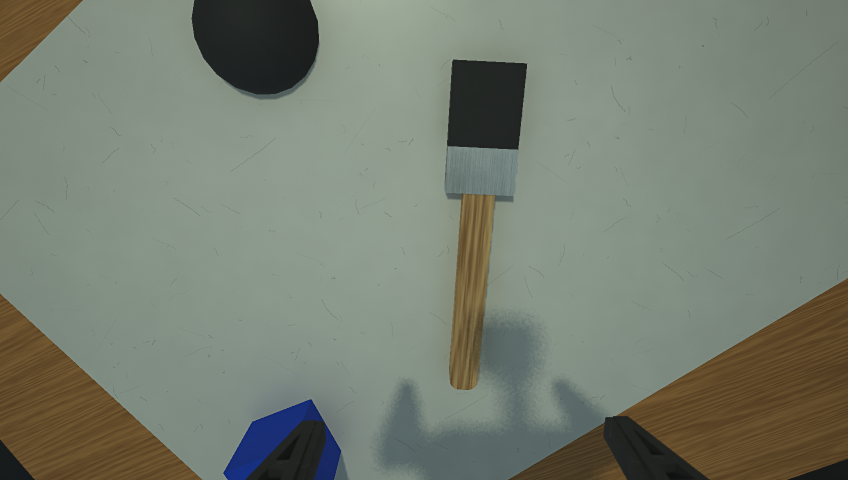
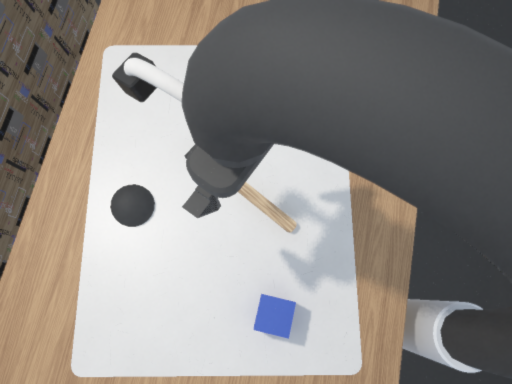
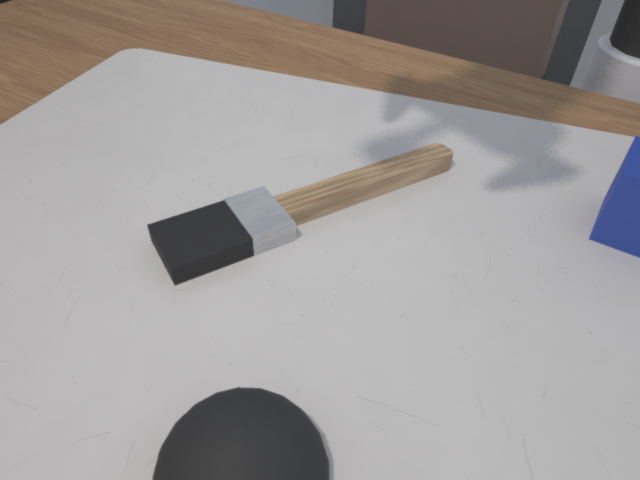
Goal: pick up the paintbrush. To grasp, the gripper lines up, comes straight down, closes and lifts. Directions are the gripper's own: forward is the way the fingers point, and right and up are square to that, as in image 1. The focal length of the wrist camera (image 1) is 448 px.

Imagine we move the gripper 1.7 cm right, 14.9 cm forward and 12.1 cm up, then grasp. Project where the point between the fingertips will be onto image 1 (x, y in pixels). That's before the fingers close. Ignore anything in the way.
(473, 55)

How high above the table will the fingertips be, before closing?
0.3 cm

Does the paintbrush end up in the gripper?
No.
